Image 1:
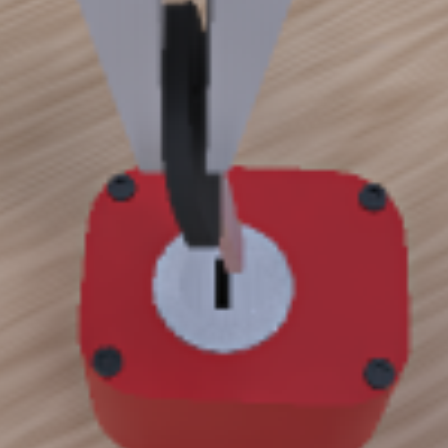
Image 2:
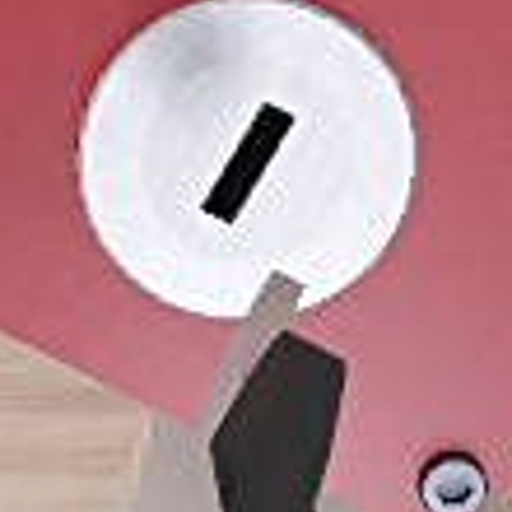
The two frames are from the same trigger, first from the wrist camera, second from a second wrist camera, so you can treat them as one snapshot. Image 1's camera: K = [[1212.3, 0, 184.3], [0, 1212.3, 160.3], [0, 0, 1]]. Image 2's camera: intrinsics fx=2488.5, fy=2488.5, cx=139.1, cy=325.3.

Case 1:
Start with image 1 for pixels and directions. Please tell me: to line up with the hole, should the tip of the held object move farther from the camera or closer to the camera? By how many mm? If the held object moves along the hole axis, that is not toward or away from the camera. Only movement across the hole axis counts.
3.1 mm farther
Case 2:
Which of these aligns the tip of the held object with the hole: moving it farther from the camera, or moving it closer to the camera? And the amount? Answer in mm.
3.1 mm farther
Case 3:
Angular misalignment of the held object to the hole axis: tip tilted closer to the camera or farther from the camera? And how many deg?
5 degrees farther
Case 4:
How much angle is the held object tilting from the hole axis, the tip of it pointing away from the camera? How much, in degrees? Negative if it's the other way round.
5
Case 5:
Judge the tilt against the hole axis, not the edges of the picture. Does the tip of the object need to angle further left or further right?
Further left
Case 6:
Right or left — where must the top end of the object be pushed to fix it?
It must be pushed to the right.
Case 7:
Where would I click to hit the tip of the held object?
(237, 252)
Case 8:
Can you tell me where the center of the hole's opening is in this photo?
(223, 283)
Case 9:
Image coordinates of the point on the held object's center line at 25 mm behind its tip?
(213, 186)
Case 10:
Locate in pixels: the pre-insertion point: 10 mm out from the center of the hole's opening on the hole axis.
(224, 258)
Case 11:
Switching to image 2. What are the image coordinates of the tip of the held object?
(266, 310)
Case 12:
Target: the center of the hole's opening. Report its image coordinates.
(248, 163)
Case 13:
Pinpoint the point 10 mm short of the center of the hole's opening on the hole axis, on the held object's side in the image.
(258, 209)
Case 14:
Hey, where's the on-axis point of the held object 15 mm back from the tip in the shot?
(239, 401)
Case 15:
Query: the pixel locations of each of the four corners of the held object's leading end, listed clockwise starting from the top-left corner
(260, 285), (292, 302), (272, 335), (241, 319)
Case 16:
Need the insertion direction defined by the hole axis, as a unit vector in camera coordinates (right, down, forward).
[-0.03, -0.36, 0.93]
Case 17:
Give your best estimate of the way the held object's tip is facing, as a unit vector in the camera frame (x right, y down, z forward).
[0.15, -0.35, 0.93]
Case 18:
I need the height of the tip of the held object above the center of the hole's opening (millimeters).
19.1
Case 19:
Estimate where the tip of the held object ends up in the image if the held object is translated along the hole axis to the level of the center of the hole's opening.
(246, 213)
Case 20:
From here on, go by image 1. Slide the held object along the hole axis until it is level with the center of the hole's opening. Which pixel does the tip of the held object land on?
(232, 301)
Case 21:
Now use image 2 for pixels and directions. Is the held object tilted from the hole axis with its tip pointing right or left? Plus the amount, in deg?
10 degrees right
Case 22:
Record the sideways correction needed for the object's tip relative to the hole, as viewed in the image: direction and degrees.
Left, 10°
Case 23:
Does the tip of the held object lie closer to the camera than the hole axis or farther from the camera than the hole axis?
Farther
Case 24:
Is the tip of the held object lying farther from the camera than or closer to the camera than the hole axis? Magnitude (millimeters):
3.5 mm farther
